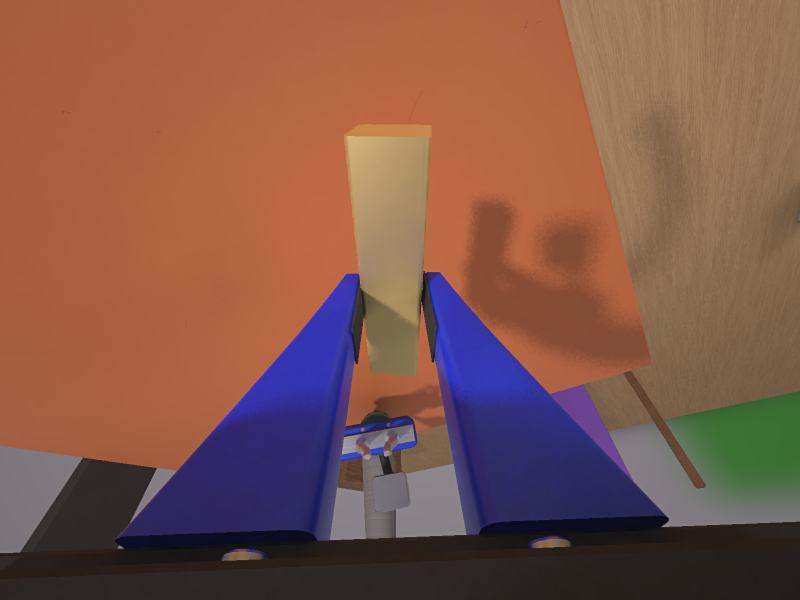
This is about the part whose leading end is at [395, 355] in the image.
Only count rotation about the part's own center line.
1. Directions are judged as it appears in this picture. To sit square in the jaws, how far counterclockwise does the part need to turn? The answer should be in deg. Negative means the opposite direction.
6.8
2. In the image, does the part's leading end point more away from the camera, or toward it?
away
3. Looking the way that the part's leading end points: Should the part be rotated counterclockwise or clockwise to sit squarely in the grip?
counterclockwise
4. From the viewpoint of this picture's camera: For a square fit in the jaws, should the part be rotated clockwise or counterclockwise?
counterclockwise
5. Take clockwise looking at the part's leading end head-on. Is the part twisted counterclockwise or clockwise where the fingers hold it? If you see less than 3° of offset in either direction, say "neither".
counterclockwise
